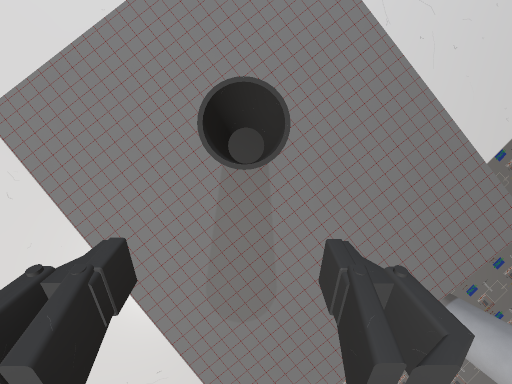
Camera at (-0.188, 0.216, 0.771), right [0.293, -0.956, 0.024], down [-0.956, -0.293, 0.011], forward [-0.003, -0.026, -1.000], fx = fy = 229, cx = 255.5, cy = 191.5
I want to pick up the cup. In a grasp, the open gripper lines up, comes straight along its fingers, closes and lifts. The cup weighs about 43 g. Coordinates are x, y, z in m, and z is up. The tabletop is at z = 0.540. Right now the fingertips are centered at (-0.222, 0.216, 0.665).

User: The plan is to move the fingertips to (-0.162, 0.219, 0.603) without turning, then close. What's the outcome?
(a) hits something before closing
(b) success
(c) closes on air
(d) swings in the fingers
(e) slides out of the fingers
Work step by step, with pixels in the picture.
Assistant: Open fingertips: (196, 154) and (316, 155)
Their height above the table: 0.063 m
Way in: clear.
The fingers overlap it by 0.021 m from their tips.
Width at the pads: 0.054 m
Once gripped, the pads press on it about 20° from head-on.
Weight: about 43 g
Center of mass: (245, 137)
The pads can hold that.
Answer: b

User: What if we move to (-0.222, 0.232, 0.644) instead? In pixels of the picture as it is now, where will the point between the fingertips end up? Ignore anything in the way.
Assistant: (203, 240)

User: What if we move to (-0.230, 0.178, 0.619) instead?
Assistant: (286, 267)

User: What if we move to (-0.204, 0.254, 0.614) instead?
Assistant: (189, 196)

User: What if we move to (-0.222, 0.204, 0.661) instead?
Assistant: (254, 266)

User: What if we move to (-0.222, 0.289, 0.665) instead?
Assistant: (73, 214)

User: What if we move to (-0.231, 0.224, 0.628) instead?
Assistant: (218, 252)

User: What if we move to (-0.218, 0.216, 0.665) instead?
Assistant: (230, 252)

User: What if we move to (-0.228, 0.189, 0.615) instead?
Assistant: (271, 258)
